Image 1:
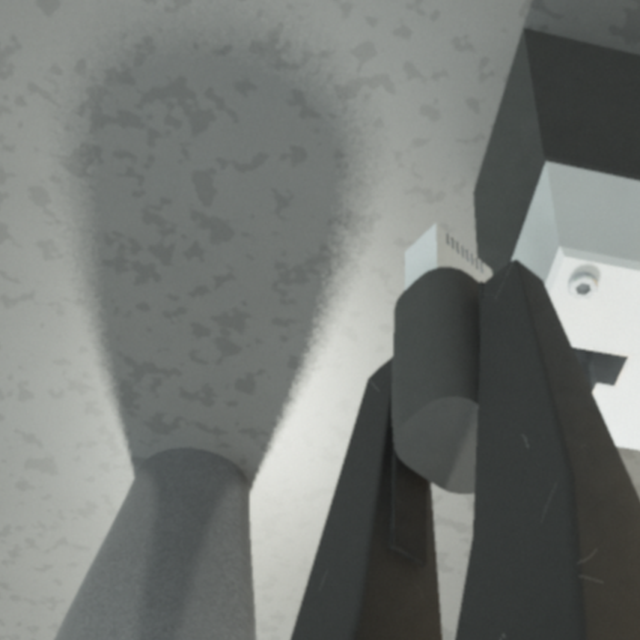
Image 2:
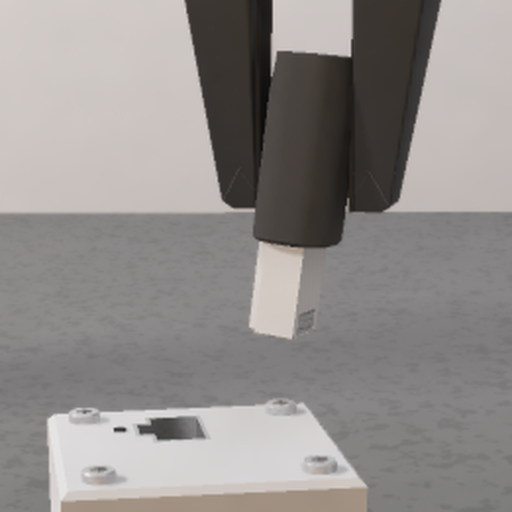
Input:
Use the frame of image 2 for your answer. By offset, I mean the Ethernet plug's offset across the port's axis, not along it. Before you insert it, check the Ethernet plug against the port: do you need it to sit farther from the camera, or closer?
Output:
Closer

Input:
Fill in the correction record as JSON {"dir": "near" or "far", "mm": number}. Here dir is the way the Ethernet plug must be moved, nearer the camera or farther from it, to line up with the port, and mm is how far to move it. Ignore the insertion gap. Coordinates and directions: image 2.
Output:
{"dir": "near", "mm": 33.1}

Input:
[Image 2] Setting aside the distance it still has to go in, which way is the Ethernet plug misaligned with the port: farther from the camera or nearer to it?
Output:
Farther

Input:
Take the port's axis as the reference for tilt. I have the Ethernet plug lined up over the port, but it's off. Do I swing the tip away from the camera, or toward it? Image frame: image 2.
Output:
Away from the camera.

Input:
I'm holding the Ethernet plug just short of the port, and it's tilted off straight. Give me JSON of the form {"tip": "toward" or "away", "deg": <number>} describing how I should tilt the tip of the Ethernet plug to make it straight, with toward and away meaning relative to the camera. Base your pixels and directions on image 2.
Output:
{"tip": "away", "deg": 2}

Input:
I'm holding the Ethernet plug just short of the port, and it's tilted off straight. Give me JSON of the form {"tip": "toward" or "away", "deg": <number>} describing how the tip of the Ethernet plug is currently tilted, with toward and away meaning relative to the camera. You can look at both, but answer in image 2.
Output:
{"tip": "toward", "deg": 2}

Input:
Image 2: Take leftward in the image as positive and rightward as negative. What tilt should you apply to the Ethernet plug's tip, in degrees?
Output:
-6°

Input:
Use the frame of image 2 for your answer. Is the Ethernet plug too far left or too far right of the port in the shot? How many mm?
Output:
Right, 16.9 mm
